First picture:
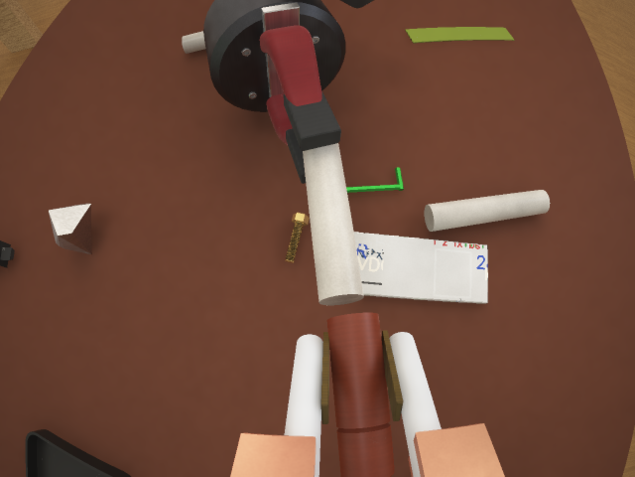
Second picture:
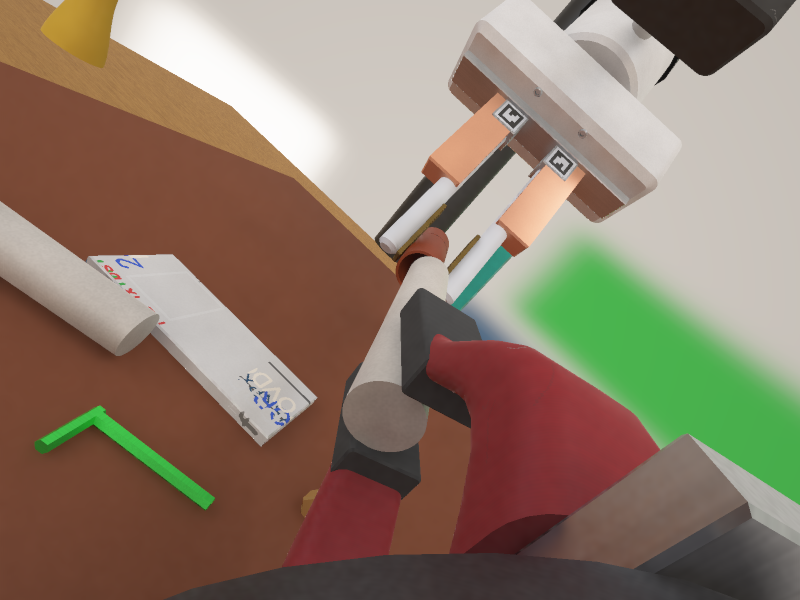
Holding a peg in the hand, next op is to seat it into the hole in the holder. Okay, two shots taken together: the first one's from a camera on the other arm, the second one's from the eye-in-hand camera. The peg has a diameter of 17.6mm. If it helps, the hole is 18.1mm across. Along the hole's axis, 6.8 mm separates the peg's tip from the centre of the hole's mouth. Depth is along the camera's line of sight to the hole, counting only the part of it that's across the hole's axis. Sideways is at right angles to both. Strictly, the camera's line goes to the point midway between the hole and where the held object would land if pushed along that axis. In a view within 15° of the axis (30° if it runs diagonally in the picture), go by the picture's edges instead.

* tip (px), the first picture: (341, 300)
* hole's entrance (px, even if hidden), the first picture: (352, 317)
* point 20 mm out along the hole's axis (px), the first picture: (347, 270)
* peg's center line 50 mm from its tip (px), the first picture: (326, 189)
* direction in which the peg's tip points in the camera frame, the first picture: [0.11, 0.91, -0.40]
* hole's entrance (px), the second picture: (417, 272)
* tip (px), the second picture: (428, 276)
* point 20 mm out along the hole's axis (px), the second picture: (410, 286)
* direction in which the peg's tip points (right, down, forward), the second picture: [0.16, -0.36, 0.92]
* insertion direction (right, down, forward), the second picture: [0.18, -0.34, 0.92]
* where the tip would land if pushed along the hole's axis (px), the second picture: (430, 271)
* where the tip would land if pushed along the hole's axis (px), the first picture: (343, 317)
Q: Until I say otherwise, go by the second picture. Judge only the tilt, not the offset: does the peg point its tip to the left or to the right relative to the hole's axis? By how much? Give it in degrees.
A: left, 1 deg
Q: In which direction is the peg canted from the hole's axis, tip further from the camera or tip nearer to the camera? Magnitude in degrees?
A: nearer, 1 deg
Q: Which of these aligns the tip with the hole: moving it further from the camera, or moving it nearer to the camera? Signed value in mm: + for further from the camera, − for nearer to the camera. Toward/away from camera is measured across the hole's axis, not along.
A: 2.7
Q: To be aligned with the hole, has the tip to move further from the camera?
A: yes
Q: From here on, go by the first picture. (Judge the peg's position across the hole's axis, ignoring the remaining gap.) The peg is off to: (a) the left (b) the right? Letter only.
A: a
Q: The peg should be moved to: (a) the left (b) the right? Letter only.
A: b
